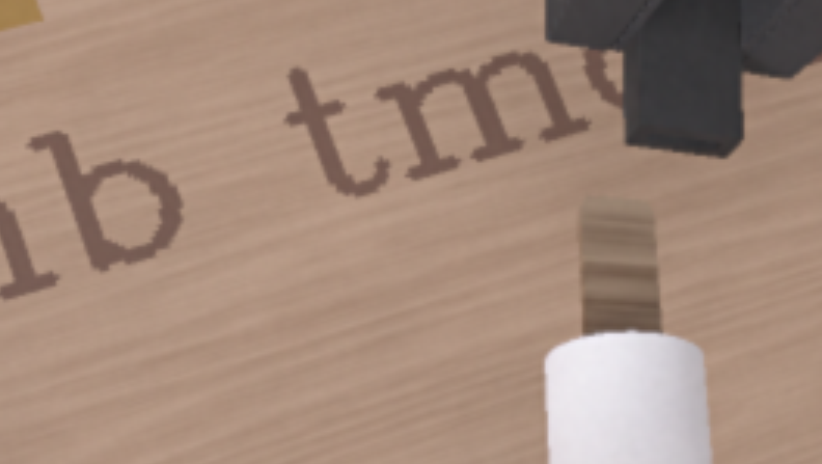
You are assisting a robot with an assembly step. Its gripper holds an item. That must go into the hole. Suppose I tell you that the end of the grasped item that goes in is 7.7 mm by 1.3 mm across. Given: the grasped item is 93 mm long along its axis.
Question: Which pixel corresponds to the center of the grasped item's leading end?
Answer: [614, 200]
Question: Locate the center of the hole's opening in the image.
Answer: [684, 141]
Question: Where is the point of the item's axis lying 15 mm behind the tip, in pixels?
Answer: [623, 339]
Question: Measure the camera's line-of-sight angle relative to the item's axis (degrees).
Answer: 63.3
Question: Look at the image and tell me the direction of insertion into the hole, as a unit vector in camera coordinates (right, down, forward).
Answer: [-0.01, -0.95, 0.32]
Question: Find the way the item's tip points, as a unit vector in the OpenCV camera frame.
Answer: [-0.06, -0.93, 0.37]
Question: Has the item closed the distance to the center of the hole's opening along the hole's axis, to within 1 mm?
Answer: no
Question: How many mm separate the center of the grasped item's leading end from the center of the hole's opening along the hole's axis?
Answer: 11.1 mm
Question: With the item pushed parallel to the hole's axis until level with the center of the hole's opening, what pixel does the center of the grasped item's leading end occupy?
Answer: [613, 99]
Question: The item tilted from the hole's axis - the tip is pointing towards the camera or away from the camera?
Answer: away
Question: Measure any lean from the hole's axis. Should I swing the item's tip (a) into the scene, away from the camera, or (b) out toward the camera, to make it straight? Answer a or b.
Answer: b
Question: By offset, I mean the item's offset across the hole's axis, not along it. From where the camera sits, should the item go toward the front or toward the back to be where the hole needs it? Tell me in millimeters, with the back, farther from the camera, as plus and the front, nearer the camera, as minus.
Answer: +10.4 mm
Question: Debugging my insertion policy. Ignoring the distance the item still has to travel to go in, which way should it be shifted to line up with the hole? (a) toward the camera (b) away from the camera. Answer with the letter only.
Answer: b
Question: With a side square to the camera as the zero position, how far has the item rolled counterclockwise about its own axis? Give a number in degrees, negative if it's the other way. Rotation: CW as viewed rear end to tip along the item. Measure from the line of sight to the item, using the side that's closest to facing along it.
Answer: -18.5
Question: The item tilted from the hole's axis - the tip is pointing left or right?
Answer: left
